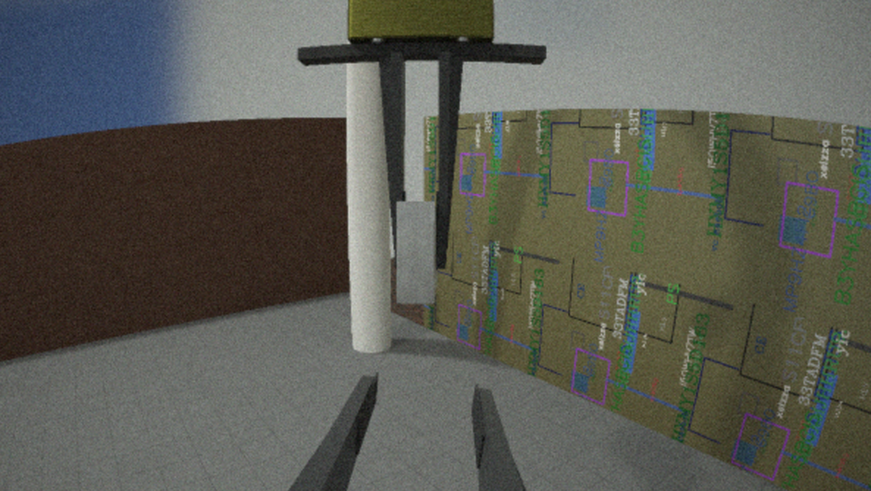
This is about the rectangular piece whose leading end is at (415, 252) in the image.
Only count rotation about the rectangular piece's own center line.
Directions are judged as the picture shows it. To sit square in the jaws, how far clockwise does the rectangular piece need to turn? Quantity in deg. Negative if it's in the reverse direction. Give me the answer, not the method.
0
